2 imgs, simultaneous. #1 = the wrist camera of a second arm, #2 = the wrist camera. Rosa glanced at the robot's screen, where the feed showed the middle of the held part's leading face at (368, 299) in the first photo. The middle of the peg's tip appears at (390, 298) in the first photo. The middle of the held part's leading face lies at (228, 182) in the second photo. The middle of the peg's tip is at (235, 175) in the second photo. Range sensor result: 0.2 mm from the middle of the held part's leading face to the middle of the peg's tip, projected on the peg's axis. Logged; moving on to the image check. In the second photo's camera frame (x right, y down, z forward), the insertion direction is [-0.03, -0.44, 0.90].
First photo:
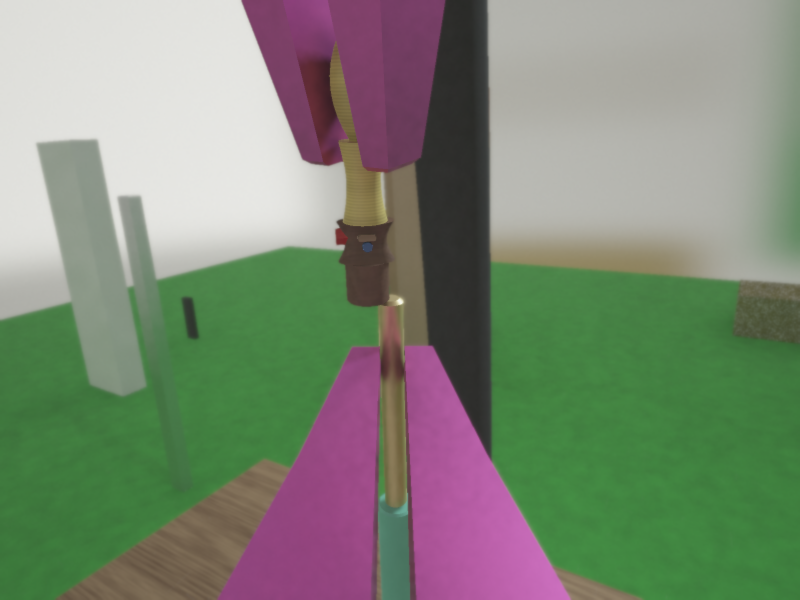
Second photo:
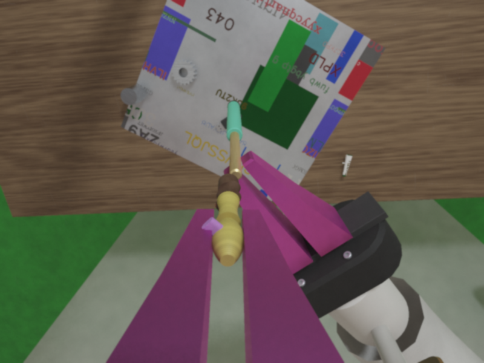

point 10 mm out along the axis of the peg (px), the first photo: (389, 258)
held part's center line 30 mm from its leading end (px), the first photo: (363, 172)
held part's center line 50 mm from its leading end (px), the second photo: (227, 242)
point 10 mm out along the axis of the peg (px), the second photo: (236, 184)
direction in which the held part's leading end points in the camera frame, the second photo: [-0.03, -0.44, 0.90]
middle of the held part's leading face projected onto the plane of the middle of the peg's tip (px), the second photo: (228, 182)
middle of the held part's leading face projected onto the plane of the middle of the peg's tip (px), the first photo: (368, 299)
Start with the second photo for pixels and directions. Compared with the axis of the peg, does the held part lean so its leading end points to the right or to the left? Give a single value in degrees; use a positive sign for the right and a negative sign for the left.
0
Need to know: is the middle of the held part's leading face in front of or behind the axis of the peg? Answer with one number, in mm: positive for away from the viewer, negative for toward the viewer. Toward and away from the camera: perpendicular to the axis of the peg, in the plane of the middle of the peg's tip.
+3.9
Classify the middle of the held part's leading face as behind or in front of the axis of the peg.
behind
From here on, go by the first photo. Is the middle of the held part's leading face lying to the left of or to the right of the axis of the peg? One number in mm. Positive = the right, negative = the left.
-5.3
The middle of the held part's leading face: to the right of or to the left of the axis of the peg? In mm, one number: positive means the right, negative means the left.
-5.3
